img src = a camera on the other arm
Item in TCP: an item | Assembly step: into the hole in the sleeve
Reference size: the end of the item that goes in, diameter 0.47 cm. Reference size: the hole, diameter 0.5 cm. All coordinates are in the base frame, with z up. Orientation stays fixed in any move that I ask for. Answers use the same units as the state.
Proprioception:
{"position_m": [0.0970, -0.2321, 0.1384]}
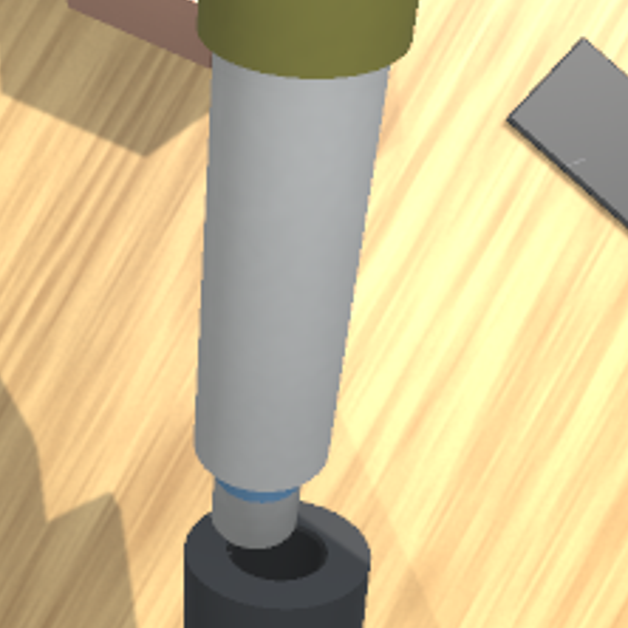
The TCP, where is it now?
[0.0970, -0.2321, 0.1384]
